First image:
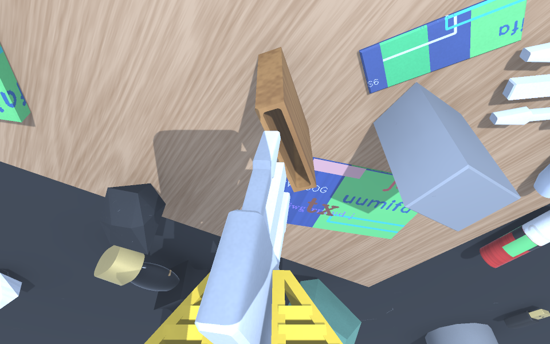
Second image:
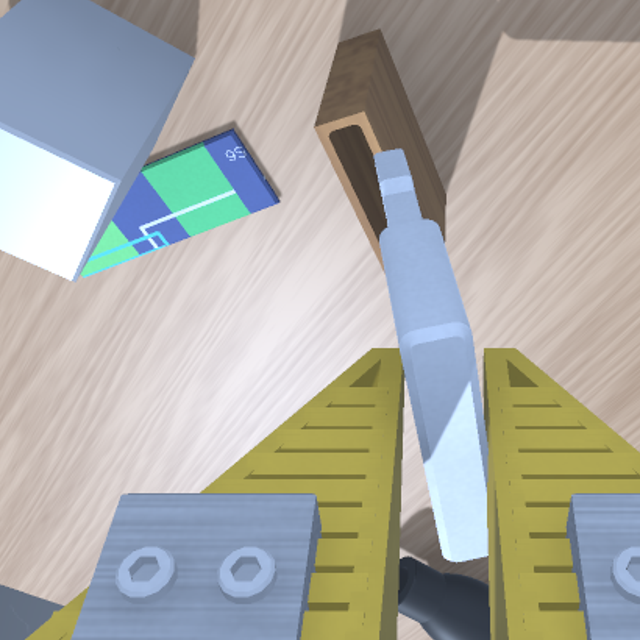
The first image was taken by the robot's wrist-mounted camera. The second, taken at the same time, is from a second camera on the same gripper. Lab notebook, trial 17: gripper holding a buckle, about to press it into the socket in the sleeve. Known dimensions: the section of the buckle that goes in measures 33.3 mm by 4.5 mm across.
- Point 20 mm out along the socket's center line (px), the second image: (374, 291)

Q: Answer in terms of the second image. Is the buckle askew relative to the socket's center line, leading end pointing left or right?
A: Left
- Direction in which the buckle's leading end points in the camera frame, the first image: [0.16, -0.76, 0.63]
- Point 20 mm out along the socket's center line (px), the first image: (292, 204)
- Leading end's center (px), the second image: (403, 235)
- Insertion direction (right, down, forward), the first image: [-0.01, -0.73, 0.69]
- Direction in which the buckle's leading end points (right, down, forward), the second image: [-0.16, -0.57, 0.81]

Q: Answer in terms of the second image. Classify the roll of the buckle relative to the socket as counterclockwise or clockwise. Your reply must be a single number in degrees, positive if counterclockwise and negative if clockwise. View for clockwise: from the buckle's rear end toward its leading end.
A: -12

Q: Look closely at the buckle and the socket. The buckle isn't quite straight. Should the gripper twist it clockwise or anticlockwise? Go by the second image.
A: anticlockwise
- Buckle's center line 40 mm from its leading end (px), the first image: (249, 306)
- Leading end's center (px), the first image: (278, 168)
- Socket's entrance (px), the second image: (383, 216)

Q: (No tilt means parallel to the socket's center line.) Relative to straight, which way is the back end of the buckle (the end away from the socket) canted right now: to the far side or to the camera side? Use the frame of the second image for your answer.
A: Camera side

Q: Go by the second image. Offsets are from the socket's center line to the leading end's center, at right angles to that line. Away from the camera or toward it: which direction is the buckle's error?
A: Toward the camera.

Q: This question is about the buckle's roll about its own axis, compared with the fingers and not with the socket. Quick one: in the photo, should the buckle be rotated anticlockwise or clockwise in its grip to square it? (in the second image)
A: It should be rotated clockwise in its grip.
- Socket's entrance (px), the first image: (289, 153)
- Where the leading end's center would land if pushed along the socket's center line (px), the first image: (277, 154)
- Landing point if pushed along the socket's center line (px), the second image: (405, 214)
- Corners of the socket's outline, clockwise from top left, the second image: (326, 132), (359, 122), (433, 289), (404, 297)
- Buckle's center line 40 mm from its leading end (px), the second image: (443, 404)

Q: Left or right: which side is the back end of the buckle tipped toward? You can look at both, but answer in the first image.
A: Left

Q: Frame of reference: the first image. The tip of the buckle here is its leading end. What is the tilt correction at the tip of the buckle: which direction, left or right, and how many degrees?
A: Left, 10°
